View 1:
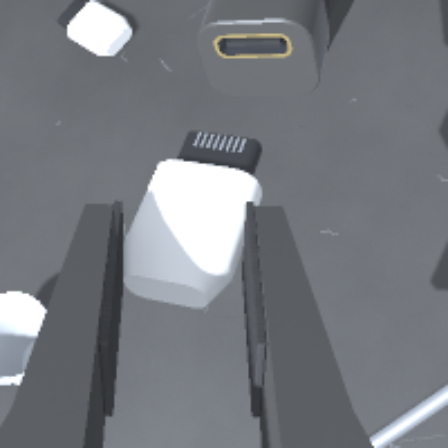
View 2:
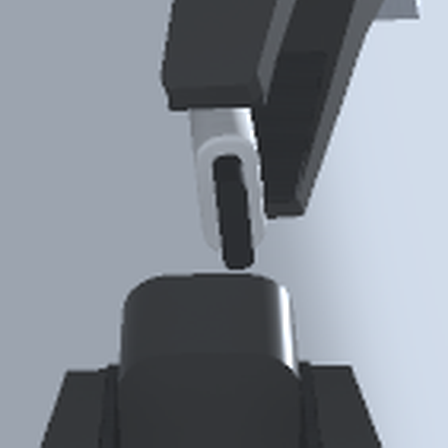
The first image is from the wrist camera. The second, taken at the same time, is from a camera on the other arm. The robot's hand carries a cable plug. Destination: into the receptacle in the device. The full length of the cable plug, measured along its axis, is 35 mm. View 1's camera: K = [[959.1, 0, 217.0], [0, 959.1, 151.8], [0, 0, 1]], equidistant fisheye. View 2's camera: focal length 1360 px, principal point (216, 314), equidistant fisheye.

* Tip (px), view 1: (225, 141)
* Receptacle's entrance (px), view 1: (252, 46)
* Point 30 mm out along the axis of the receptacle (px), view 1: (223, 145)
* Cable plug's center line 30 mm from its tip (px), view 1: (174, 267)
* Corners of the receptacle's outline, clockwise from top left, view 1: (216, 38), (285, 36), (289, 53), (221, 55)
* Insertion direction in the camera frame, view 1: [0.21, -0.72, 0.66]
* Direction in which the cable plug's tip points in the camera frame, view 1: [0.30, -0.75, 0.59]
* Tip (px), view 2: (235, 227)
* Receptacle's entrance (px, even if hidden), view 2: (240, 352)
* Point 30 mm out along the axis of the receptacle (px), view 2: (234, 223)
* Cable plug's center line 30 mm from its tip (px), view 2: (222, 142)
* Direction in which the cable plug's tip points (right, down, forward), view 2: [0.06, 0.54, -0.84]
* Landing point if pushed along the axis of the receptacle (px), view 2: (241, 351)
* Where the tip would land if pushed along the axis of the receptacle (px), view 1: (252, 45)
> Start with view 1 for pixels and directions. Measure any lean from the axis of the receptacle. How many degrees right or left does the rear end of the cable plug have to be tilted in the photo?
4.5° right.
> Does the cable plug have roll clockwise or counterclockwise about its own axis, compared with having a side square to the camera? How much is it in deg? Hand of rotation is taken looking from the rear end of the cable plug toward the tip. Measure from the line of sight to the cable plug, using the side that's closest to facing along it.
Counterclockwise, 22.3°
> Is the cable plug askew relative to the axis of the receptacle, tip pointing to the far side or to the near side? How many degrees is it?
Near side, 4.8°
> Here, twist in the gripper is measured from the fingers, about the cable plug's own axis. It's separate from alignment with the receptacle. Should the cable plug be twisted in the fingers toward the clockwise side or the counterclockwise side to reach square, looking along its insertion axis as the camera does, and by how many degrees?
the clockwise side, 11.3 degrees
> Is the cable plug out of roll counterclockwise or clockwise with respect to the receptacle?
Clockwise
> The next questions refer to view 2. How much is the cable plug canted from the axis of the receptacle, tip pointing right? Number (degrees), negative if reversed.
2.8
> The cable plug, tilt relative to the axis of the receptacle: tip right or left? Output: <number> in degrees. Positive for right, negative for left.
2.8
